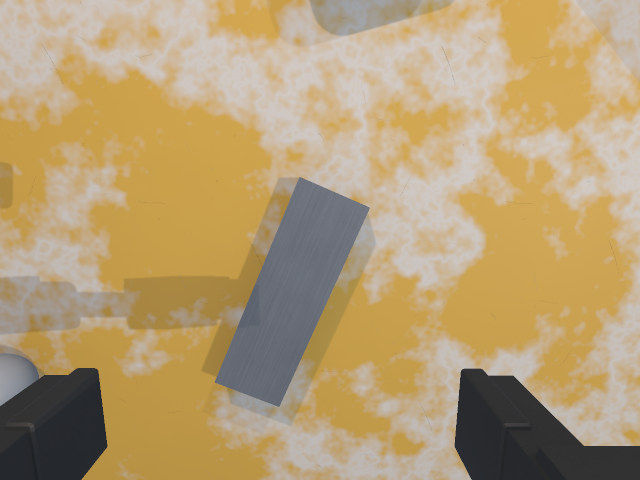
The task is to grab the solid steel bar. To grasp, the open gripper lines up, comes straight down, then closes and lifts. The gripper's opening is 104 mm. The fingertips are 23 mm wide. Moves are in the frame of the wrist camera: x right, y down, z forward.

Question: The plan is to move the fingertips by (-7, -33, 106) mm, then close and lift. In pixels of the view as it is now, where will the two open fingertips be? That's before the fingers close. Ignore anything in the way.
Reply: (205, 266) and (374, 267)

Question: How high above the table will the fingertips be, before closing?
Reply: 6 mm

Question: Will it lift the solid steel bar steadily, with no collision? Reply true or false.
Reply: false

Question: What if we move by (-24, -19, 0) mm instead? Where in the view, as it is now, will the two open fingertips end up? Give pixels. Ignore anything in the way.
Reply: (22, 343) and (375, 343)
